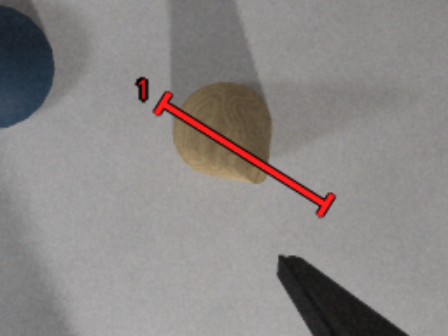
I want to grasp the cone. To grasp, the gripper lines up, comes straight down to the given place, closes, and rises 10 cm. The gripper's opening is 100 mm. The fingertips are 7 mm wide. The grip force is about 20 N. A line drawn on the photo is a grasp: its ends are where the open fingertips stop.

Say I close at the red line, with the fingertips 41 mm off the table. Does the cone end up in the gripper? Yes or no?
Yes
